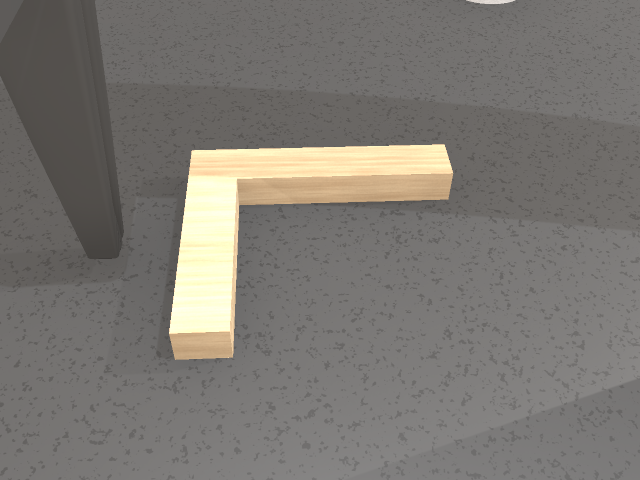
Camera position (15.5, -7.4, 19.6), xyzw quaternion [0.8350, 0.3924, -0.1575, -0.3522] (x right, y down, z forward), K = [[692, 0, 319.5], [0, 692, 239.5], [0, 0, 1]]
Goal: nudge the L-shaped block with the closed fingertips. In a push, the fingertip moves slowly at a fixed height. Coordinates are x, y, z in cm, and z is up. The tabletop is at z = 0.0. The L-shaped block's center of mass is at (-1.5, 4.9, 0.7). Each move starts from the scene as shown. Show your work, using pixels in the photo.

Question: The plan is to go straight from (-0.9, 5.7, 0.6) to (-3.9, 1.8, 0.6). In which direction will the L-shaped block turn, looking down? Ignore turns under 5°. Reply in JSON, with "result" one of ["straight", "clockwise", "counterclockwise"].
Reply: Center of mass: (277, 208)
Path: (301, 209) to (181, 213)
The line of the push goes through the center of mass.
That leaves almost no lever to turn it.
Answer: {"result": "straight"}

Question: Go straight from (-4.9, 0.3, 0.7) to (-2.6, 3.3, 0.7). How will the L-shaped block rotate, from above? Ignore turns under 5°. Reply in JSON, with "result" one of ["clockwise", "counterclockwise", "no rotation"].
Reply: Center of mass: (277, 208)
Path: (136, 213) to (230, 211)
The line of the push goes through the center of mass.
That leaves almost no lever to turn it.
Answer: {"result": "no rotation"}

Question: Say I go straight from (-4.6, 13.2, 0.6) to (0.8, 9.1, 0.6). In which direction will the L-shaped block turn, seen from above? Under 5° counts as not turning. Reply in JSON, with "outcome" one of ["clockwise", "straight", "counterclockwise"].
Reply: Center of mass: (277, 208)
Path: (374, 104) to (392, 196)
Looking along the push, its line passes 4.8 cm left of the center of mass.
Pushing on the left turns it clockwise.
Answer: {"outcome": "clockwise"}

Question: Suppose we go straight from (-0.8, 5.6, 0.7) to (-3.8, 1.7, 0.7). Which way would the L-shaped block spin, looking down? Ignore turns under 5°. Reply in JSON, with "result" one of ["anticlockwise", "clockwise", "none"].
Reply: Center of mass: (277, 208)
Path: (302, 209) to (180, 211)
Looking along the push, its line passes 0.1 cm left of the center of mass.
That leaves almost no lever to turn it.
Answer: {"result": "none"}

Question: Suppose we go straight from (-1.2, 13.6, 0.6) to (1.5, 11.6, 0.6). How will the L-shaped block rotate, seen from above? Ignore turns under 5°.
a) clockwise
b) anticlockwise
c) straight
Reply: Center of mass: (277, 208)
Path: (431, 133) to (445, 180)
Looking along the push, its line passes 7.2 cm left of the center of mass.
Pushing on the left turns it clockwise.
Answer: a
